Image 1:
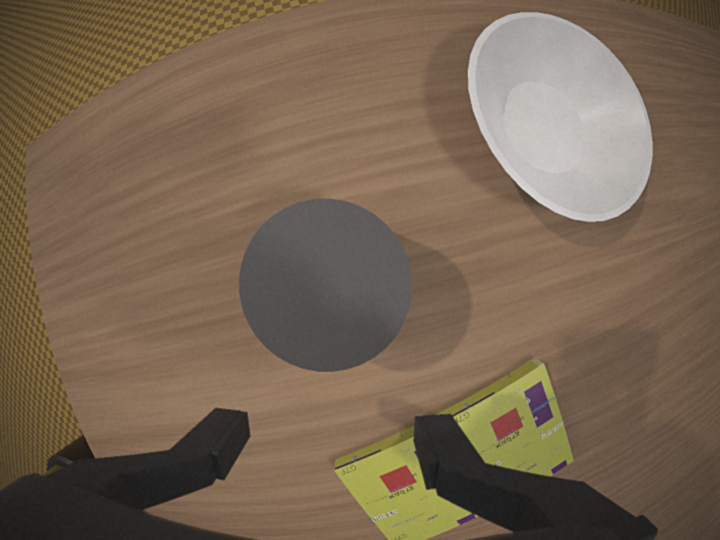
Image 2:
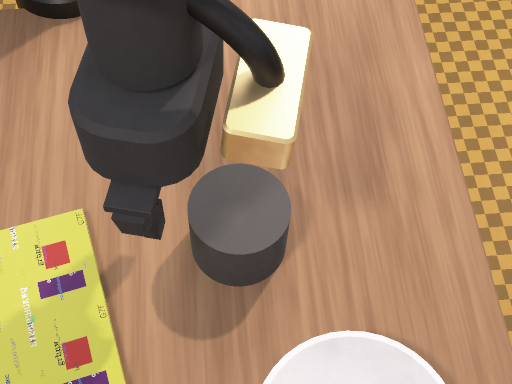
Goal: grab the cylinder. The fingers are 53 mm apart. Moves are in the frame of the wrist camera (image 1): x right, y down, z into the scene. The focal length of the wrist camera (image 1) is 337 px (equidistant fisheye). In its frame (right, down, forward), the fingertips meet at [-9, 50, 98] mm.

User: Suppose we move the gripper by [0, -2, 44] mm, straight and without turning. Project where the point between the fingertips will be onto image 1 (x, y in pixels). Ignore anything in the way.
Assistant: [338, 379]

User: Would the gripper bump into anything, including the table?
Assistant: No
